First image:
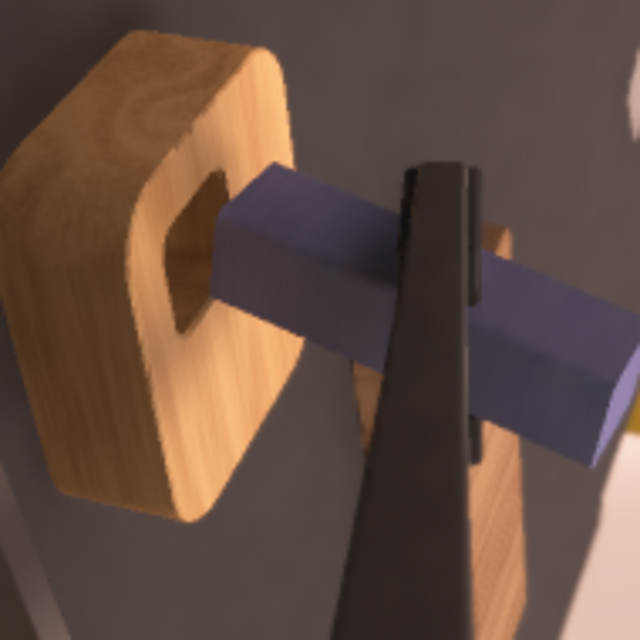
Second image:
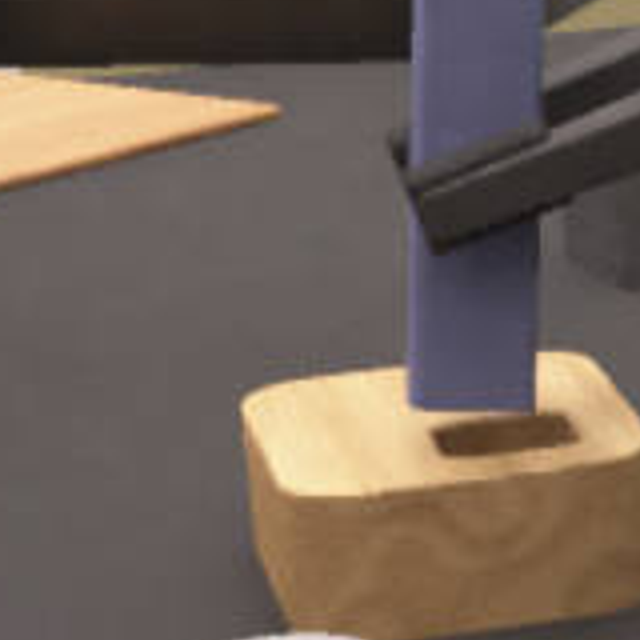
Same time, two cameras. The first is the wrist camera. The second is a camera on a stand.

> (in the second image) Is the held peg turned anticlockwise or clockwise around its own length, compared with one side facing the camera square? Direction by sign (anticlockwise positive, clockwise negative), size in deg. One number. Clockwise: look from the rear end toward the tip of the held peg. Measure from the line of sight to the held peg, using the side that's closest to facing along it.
5
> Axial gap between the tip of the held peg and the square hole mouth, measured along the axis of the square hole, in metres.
0.0034 m
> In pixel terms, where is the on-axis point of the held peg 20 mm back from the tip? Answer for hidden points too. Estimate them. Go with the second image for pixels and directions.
(474, 204)
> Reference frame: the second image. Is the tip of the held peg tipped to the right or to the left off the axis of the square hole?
Left
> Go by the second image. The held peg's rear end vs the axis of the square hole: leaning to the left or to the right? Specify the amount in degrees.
Right, 6 degrees
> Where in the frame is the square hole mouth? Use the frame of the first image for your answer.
(201, 252)
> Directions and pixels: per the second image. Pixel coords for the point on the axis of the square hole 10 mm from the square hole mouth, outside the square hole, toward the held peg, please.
(497, 335)
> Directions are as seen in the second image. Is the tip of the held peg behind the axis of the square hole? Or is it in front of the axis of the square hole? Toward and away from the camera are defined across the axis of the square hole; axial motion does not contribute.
In front
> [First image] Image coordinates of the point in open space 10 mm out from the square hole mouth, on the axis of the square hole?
(290, 269)
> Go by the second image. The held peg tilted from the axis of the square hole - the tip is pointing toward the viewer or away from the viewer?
Toward
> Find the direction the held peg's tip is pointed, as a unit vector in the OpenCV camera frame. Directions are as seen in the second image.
[-0.02, 1.00, 0.05]
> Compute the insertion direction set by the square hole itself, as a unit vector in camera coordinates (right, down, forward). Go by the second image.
[0.07, 0.97, 0.24]
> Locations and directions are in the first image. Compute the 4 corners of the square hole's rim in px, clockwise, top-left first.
(221, 162), (237, 263), (181, 344), (161, 241)
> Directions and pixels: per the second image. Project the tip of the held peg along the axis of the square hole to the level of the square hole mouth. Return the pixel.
(473, 440)
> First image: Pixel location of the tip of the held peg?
(244, 229)
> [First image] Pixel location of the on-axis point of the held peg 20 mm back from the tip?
(412, 302)
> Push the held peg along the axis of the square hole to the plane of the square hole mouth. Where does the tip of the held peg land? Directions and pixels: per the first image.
(214, 224)
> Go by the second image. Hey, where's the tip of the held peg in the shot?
(470, 407)
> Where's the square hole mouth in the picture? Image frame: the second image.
(506, 433)
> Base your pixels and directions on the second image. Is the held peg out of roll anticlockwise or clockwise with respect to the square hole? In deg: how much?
Clockwise, 4 degrees
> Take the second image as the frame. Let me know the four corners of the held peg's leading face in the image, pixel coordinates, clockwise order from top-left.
(404, 402), (525, 404), (537, 412), (413, 411)
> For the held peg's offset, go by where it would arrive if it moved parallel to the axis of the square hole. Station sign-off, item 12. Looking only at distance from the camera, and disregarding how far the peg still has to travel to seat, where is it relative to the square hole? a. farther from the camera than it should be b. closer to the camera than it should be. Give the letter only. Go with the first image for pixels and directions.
a
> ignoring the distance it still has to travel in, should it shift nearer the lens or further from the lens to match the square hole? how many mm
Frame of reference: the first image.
nearer the lens, 1.8 mm
